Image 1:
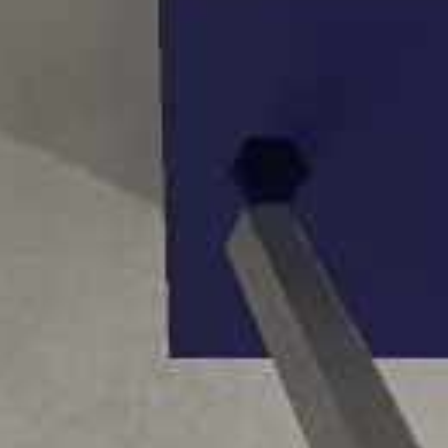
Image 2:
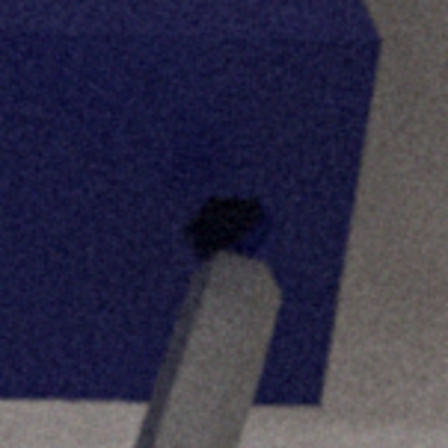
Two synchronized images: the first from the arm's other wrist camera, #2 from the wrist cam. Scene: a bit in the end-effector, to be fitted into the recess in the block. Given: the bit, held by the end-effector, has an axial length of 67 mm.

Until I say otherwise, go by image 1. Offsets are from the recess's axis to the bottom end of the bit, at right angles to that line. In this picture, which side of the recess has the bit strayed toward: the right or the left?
It has strayed toward the right.
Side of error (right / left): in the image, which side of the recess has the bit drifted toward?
Right
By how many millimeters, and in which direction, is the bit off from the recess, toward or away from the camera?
1.3 mm away from the camera
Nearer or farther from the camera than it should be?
farther
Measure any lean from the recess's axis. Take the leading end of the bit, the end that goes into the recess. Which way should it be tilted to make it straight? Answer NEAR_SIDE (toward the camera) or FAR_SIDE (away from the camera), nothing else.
NEAR_SIDE
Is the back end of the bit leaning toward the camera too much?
Yes
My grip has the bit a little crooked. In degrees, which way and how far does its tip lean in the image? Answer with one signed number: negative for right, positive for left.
17°
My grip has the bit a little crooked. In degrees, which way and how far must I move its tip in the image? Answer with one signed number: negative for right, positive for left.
-17°
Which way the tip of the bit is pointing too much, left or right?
It points too much to the left.
